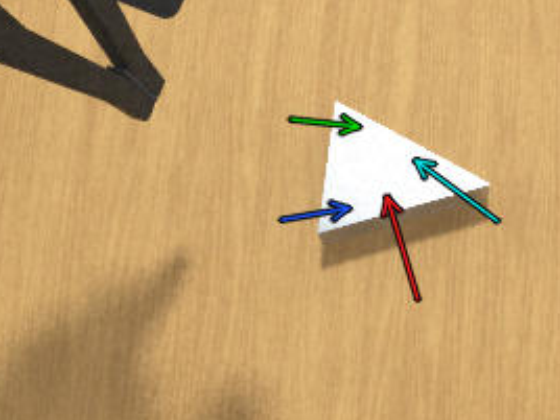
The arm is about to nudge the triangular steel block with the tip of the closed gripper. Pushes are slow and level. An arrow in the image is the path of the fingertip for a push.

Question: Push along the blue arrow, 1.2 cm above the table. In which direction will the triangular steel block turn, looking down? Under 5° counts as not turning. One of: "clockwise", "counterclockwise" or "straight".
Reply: counterclockwise
